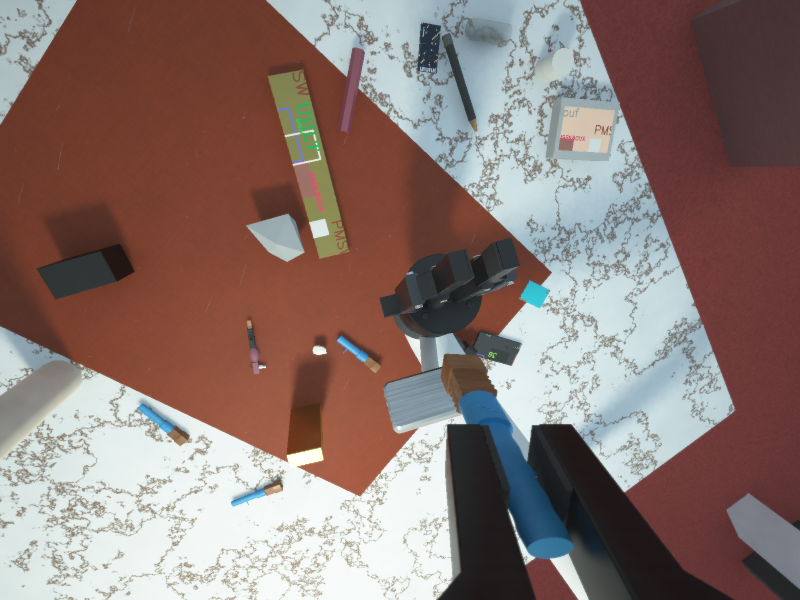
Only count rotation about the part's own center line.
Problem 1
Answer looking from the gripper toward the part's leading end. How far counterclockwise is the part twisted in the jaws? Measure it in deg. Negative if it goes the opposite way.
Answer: -6
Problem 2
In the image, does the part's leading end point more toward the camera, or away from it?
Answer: away
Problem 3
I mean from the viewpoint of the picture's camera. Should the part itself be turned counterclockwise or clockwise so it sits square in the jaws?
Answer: counterclockwise
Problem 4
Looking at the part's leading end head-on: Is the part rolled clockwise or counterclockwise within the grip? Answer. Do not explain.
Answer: counterclockwise
